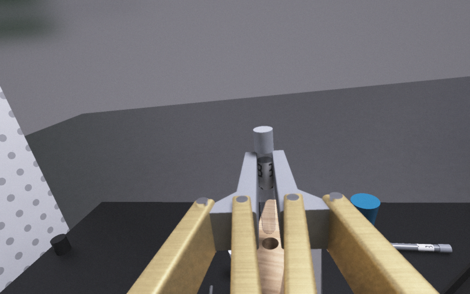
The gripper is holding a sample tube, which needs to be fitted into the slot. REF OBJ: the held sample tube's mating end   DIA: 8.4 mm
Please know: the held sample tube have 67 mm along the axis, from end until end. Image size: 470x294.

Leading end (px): [269, 232]
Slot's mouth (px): [270, 243]
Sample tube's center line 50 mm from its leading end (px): [264, 159]
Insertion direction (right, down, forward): [0.14, 0.92, 0.38]
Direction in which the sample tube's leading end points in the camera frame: [0.10, 0.92, 0.38]
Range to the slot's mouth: 17.3 cm
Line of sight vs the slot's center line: 46 deg
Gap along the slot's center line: 8.0 mm
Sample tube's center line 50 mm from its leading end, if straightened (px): [261, 159]
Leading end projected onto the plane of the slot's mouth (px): [270, 242]
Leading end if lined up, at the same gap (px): [269, 233]
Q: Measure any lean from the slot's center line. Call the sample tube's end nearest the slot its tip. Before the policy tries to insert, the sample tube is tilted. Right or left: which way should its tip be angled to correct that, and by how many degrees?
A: Right, 2 degrees
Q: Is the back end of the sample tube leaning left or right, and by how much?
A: Right, 2°
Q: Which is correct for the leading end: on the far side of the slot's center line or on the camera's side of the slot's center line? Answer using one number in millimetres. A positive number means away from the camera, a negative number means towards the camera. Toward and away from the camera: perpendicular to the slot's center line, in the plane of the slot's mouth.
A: 0.8
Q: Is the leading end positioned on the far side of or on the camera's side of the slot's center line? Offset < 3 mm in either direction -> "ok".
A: ok
